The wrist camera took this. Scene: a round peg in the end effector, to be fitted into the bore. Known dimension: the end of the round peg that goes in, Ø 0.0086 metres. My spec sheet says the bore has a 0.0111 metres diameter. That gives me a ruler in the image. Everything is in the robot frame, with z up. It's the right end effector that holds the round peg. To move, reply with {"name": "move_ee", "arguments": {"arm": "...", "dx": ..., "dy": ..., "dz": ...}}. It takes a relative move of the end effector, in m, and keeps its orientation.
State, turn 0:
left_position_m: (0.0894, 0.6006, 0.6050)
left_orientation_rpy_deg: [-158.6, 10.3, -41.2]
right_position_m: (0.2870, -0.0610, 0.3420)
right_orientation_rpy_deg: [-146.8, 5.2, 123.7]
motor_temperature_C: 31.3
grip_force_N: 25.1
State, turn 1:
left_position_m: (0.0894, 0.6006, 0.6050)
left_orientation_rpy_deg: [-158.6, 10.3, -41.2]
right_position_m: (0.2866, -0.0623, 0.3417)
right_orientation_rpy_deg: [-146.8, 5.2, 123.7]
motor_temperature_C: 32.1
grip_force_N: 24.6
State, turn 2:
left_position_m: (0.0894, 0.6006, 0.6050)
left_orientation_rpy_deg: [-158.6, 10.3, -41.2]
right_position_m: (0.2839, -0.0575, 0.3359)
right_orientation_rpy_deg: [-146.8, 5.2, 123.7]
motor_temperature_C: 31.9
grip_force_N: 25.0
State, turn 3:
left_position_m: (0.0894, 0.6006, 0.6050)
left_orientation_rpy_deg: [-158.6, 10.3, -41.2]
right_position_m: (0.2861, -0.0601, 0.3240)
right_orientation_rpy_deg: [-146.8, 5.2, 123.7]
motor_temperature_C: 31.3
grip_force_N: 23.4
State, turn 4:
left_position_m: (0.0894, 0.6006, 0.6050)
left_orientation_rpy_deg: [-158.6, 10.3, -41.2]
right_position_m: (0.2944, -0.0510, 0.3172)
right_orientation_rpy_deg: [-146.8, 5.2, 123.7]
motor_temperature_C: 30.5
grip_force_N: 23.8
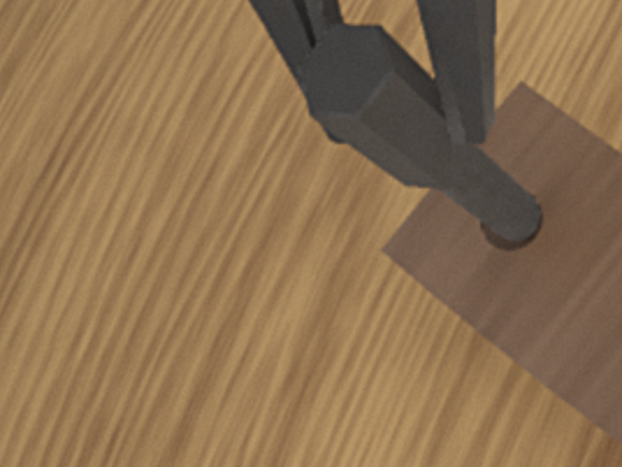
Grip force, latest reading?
23.8 N
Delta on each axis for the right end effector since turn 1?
(0.0078, 0.0113, -0.0245)
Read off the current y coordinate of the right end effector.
-0.0510 m
